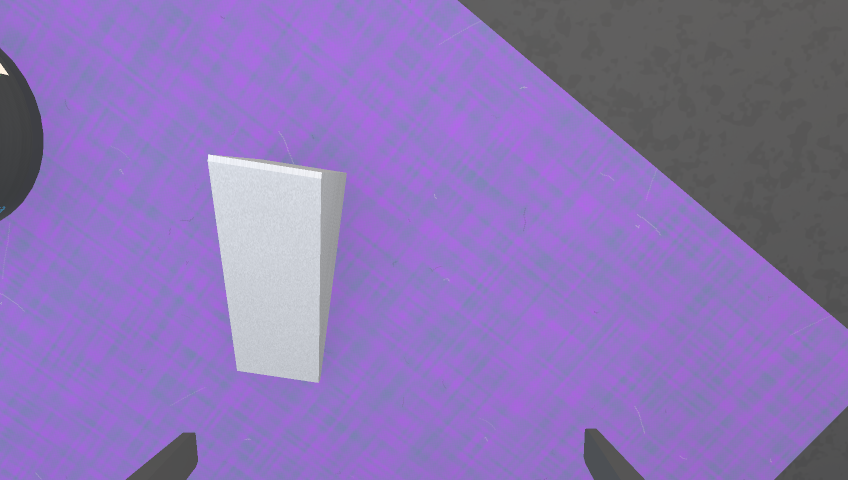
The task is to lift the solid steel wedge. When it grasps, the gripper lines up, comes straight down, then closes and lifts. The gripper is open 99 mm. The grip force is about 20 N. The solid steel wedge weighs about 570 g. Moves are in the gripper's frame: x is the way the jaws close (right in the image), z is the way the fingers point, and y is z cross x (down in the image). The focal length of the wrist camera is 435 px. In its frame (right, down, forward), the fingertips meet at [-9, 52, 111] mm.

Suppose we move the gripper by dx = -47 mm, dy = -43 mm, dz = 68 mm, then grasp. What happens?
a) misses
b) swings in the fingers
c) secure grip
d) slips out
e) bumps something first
c

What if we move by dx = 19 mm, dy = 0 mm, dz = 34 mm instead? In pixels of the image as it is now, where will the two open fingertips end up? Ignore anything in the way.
[308, 382] and [604, 379]

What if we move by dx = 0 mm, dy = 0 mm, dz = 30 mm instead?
[245, 388] and [550, 385]

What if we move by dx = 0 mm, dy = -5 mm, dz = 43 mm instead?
[259, 356] and [540, 353]

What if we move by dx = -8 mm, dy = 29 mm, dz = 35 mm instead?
[232, 461] and [519, 458]
